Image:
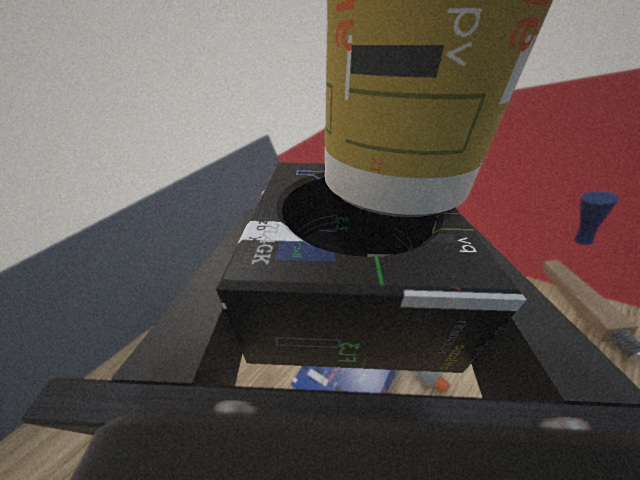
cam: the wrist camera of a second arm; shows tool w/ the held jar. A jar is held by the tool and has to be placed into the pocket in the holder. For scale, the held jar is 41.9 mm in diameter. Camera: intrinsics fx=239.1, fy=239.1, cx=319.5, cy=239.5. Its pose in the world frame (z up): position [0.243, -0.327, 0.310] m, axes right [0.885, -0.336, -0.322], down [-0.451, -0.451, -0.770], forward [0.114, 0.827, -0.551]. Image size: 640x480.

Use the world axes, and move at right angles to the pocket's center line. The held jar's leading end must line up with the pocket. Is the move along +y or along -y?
-y
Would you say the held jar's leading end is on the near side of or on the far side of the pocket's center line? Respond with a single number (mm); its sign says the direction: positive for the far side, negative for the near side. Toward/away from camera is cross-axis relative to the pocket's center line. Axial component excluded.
12
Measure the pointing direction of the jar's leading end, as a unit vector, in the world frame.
[-0.28, 0.17, -0.94]
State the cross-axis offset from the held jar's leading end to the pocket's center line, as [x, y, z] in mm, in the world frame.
[-13.8, -4.6, 3.3]
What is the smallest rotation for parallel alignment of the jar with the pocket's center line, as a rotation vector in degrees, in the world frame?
[0, 0, 0]
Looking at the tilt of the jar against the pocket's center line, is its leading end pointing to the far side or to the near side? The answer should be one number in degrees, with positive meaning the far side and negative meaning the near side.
0
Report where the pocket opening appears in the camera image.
(357, 202)
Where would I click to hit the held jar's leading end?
(391, 183)
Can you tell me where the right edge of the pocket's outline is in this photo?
(437, 212)
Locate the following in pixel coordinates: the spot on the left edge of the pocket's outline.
(286, 193)
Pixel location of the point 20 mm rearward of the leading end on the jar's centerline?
(406, 112)
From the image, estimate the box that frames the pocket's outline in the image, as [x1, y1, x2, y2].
[281, 171, 437, 252]
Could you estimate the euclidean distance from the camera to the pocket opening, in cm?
7.0 cm
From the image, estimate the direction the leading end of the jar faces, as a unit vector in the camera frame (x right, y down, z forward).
[0.00, 0.78, 0.63]
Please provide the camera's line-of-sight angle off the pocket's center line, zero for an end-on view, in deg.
61
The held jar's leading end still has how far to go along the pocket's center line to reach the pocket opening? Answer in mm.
1 mm
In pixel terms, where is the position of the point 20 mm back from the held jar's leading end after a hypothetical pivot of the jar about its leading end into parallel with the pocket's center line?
(406, 112)
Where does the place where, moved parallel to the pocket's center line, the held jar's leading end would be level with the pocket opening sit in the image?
(390, 187)
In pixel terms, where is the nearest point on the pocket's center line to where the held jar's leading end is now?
(357, 198)
